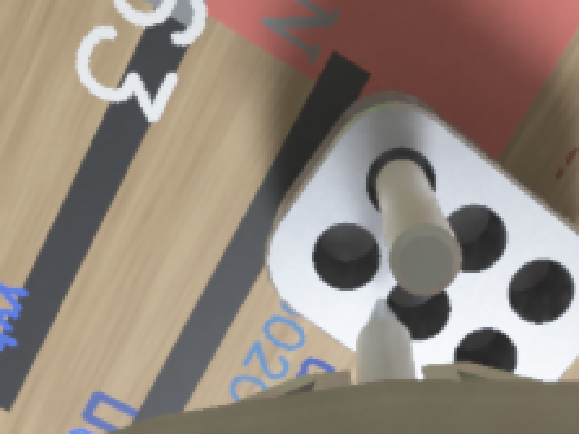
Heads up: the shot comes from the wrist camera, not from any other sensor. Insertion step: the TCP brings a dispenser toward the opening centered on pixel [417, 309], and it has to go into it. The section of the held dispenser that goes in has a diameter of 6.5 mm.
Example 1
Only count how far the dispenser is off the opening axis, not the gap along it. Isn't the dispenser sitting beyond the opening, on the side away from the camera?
No
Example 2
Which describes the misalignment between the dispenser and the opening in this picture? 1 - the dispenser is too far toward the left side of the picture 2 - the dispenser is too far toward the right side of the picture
1
